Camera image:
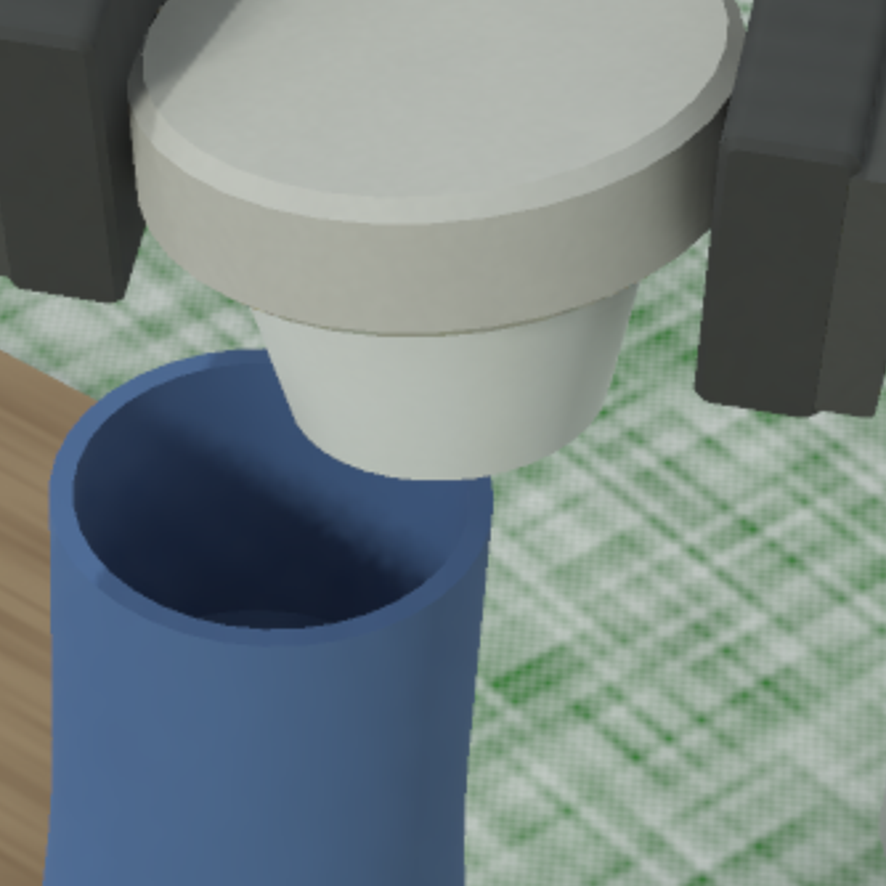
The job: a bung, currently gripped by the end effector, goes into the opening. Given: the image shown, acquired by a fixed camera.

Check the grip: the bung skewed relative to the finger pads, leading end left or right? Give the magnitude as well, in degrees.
Right, 7°

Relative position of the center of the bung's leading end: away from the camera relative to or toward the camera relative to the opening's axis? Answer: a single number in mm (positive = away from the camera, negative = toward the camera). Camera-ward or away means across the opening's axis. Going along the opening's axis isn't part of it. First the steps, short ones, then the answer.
Leading end at (448, 384), opening at (270, 491)
Gap along the axis ≈ 15.7 mm
Pushed straight in, it lands at (431, 577)
Its miss has a component of 76.8 px toward the camera
Scale that way ≈ 10.8 px/mm
Offset = 76.8 / 10.8 = 7.1 mm
=> -7.1

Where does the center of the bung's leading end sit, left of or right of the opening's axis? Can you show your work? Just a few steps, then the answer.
Leading end at (448, 384), opening at (270, 491)
Gap along the axis ≈ 15.7 mm
Pushed straight in, it lands at (431, 577)
Its miss has a component of 166.4 px right
Scale that way ≈ 15.96 px/mm
Offset = 166.4 / 15.96 = 10.4 mm
=> Right

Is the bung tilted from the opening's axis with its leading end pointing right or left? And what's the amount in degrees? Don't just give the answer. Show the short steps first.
Leading end at (448, 384)
20 mm back along its center line: (434, 93)
If it were straight, that would be at (471, 110)
The difference has a component of 37.7 px left
At about 18.06 px/mm, that's 37.7 / 18.06 = 2.1 mm
Its upper end leans asin(2.1 / 20) = 6° that way, so its leading end points right
=> Right, 6°

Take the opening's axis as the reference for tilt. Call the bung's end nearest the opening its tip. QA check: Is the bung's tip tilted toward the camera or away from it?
The tip is tilted 5° toward the camera.

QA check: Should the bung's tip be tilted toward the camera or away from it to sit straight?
The tip should be tilted 5° away from the camera.
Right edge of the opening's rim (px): (469, 502)
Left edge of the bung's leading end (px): (289, 390)
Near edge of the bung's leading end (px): (443, 480)
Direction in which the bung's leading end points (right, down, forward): [0.13, 0.74, 0.66]
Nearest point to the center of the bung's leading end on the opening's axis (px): (278, 299)
